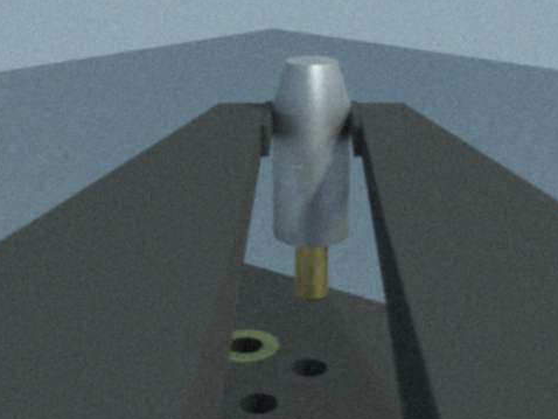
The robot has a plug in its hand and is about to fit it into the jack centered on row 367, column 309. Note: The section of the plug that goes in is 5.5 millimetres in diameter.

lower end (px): (311, 296)
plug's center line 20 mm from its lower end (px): (311, 179)
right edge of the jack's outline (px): (327, 367)
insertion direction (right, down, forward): [0.00, 0.98, 0.18]
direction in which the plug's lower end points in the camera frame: [0.00, 0.98, 0.18]
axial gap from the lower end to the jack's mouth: 9.1 mm
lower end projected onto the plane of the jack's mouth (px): (311, 348)
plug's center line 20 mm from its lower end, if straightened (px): (311, 179)

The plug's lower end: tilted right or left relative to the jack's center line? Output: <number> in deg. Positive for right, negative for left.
0

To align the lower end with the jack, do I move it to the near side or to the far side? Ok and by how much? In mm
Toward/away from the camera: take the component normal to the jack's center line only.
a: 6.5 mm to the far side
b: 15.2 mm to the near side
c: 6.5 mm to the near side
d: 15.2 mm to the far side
c
